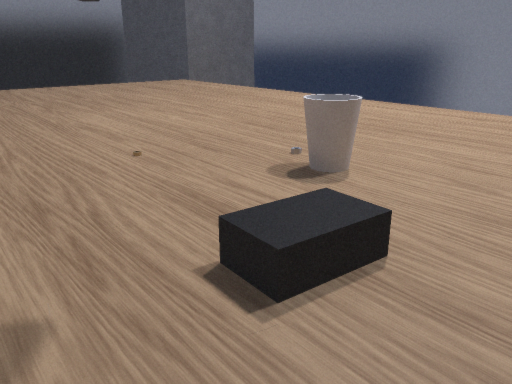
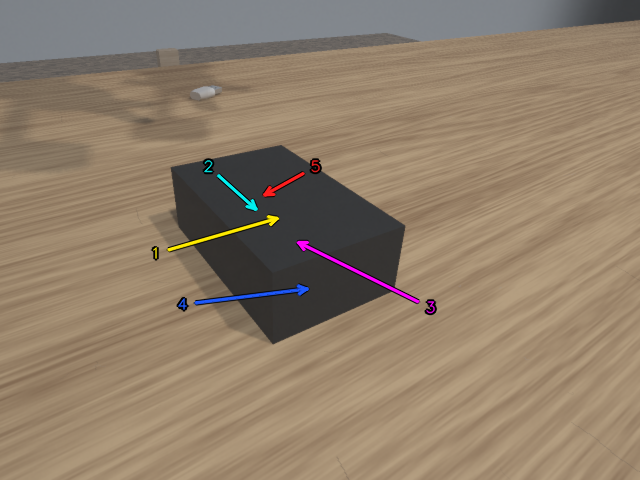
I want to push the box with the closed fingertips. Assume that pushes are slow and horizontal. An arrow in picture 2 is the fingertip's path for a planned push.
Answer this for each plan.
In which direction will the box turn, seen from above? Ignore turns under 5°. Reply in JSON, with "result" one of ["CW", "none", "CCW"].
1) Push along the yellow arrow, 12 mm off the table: {"result": "CW"}
